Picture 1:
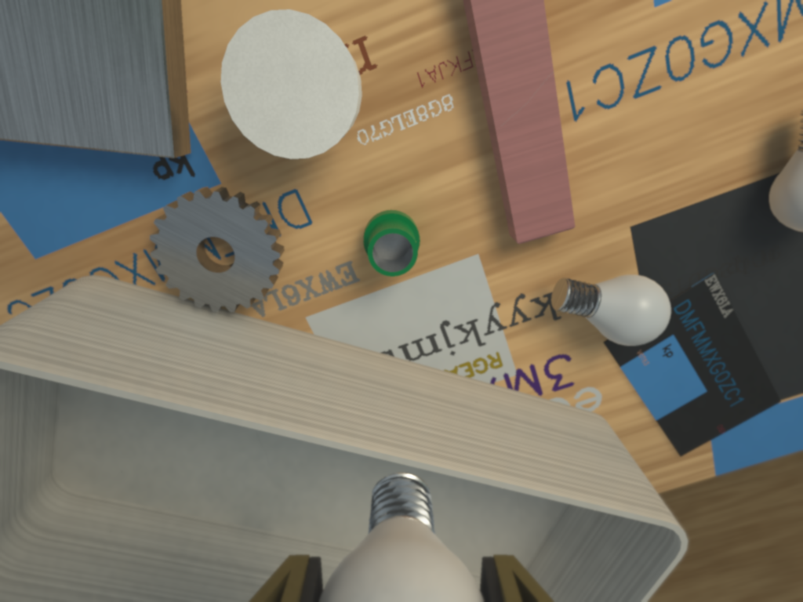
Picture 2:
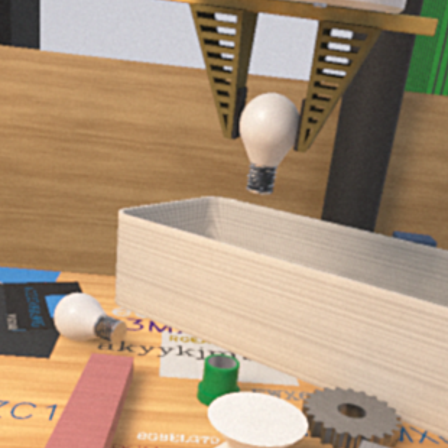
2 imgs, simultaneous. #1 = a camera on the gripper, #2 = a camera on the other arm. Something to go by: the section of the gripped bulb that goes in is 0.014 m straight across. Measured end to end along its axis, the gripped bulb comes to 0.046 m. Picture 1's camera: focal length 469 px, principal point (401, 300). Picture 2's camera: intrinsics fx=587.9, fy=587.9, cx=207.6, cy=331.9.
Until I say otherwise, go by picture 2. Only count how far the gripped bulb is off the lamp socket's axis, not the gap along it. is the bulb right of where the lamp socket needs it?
yes
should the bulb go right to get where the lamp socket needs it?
no
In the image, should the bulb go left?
Yes
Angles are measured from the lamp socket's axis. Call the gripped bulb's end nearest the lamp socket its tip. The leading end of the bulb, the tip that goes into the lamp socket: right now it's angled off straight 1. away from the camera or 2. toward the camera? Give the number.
1
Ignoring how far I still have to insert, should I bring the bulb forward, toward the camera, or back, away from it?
I should bring it forward.
